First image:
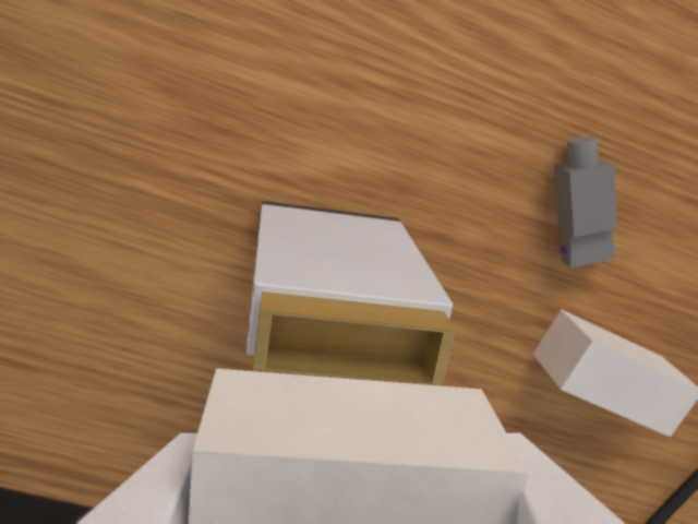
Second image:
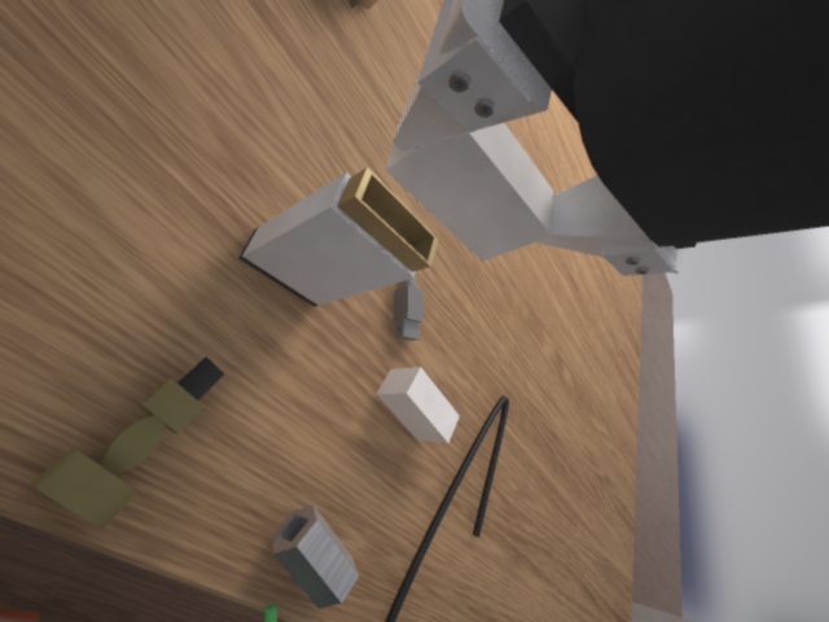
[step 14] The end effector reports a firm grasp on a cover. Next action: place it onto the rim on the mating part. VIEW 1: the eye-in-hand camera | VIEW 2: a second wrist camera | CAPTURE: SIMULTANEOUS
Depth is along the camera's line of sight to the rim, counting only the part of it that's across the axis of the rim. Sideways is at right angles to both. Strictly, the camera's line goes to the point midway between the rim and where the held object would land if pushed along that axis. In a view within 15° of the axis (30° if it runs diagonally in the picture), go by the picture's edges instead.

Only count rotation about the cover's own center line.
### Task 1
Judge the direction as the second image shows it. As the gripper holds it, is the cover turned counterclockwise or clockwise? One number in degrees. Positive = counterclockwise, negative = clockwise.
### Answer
-7
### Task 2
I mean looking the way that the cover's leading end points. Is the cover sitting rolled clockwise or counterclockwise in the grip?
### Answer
Clockwise
